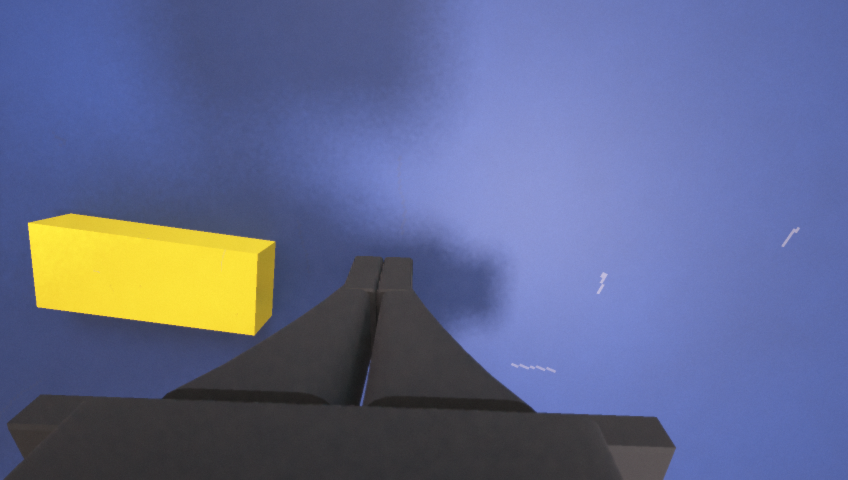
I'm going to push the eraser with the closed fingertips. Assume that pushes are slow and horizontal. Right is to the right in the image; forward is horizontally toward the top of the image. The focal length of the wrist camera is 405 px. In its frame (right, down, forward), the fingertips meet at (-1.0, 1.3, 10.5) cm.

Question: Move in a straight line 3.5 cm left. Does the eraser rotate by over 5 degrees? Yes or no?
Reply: No
